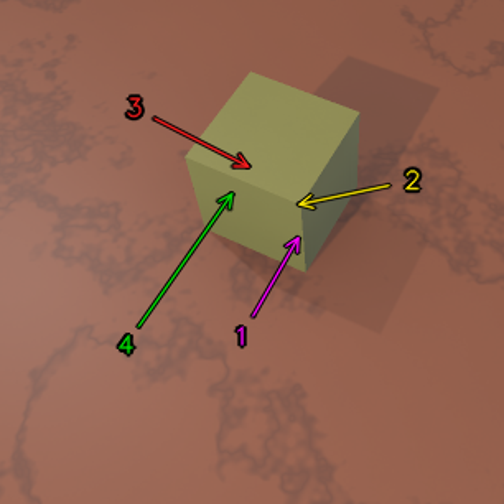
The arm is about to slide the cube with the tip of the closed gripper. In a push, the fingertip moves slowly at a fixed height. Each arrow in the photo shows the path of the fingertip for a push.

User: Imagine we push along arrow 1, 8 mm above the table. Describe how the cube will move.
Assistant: It slides, and turns counterclockwise by about 30° (seen from above).

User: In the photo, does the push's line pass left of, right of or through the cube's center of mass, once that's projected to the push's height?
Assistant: Right of it

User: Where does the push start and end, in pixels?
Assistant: From (252, 316) to (298, 237)
